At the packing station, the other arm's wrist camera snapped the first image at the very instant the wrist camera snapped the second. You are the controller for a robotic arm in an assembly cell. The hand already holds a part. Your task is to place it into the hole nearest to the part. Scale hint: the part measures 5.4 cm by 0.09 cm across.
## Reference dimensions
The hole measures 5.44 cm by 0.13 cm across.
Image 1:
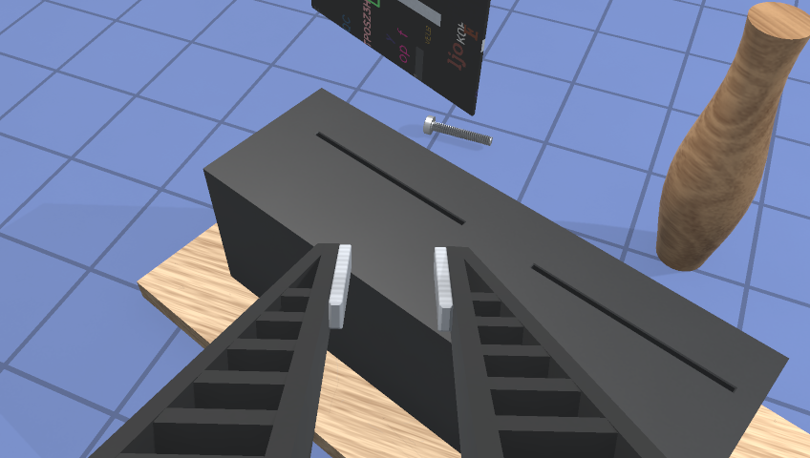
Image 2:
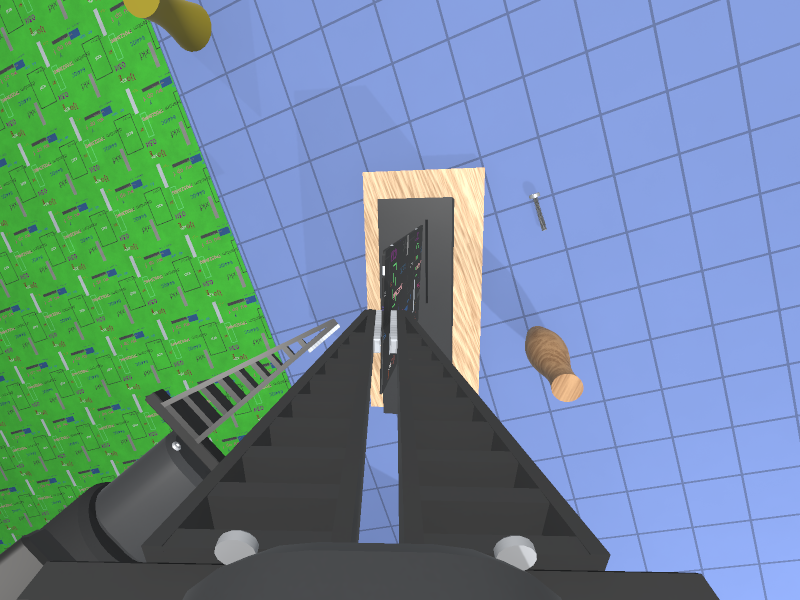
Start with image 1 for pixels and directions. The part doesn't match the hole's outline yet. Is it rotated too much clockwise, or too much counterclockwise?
It's rotated too much clockwise.

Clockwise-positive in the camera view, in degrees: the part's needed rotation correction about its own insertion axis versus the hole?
-4°

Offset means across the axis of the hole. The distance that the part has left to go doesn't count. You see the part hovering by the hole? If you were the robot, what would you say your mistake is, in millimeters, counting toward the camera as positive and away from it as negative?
+0.9 mm

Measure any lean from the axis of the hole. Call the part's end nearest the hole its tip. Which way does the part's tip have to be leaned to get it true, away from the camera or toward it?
Toward

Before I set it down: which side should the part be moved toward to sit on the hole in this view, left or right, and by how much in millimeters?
Left, 0.9 millimeters
